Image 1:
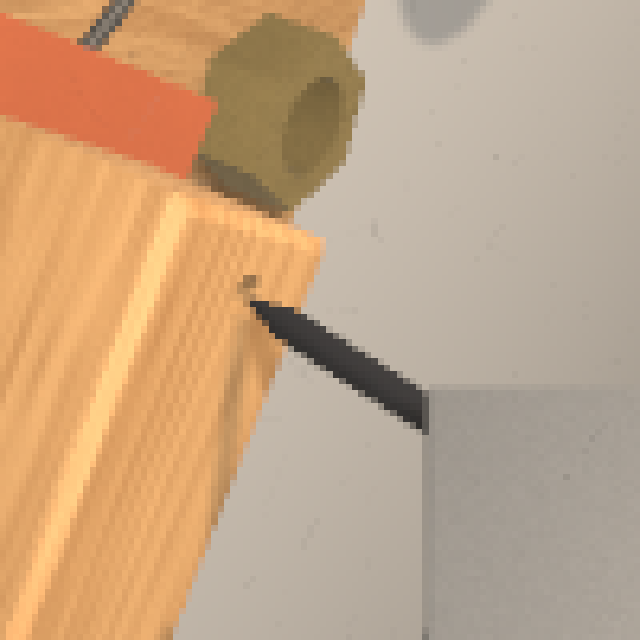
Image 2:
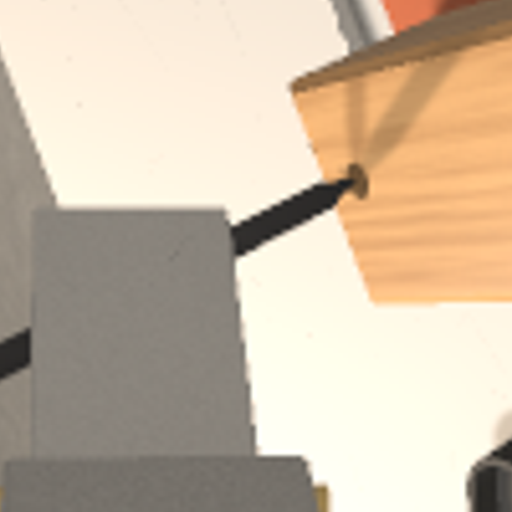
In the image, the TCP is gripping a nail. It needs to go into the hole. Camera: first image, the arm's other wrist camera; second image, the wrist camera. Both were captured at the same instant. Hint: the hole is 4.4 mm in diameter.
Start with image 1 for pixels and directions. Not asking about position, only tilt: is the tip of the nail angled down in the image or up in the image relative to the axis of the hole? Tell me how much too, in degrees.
Up, 7 degrees
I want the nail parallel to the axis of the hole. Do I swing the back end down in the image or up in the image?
Up
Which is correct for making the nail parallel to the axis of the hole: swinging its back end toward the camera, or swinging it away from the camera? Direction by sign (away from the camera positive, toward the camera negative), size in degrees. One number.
-2
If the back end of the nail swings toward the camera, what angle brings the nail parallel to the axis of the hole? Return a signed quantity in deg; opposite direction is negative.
2
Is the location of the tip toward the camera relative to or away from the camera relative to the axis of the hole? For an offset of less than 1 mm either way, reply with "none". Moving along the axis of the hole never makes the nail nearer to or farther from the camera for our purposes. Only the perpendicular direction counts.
none
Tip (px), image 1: x=246, y=298
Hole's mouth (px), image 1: x=245, y=299
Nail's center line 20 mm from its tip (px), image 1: x=395, y=393
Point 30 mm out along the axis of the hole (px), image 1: x=488, y=410
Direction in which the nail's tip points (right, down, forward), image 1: [-0.79, -0.50, 0.35]
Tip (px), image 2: x=354, y=180
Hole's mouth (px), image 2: x=355, y=179
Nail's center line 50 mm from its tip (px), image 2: x=38, y=342
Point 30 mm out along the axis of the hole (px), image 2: x=164, y=275
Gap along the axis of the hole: 0.2 mm
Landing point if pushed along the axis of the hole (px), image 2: x=355, y=180
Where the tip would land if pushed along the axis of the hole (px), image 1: x=245, y=298
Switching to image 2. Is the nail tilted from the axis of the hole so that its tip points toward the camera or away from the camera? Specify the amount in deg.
Away, 7 degrees
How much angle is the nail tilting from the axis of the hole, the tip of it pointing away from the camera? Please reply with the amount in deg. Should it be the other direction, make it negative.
7
